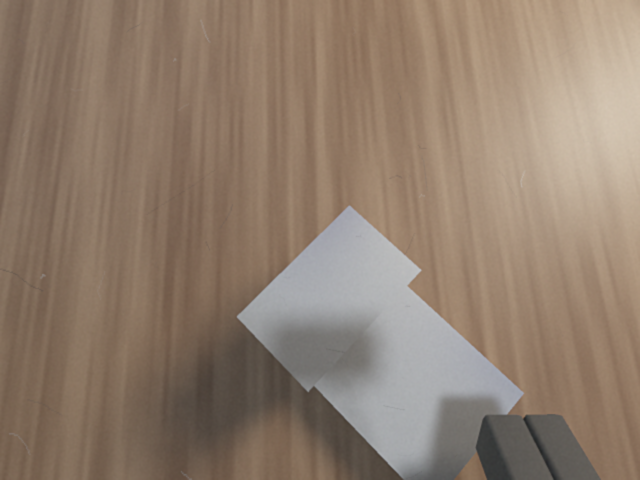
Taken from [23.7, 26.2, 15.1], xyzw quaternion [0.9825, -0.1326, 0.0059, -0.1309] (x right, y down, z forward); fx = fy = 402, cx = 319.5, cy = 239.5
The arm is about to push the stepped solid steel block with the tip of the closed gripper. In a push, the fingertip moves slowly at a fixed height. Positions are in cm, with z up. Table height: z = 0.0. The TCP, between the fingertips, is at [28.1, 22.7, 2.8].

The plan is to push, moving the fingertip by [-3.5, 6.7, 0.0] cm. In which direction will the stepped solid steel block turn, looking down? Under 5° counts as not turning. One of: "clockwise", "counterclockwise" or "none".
counterclockwise
